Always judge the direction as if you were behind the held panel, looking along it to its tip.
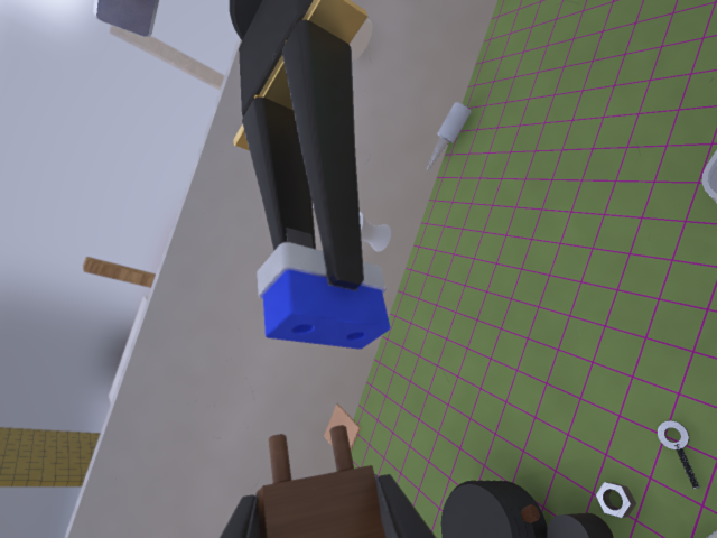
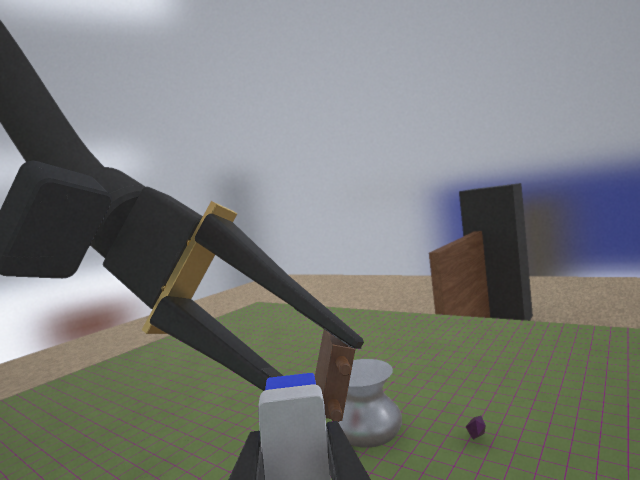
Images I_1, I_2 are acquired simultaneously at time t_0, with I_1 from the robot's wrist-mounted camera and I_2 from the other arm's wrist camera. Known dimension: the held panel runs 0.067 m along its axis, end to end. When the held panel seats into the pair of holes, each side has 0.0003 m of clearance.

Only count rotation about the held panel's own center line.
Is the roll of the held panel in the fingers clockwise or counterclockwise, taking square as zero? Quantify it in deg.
Clockwise, 17°
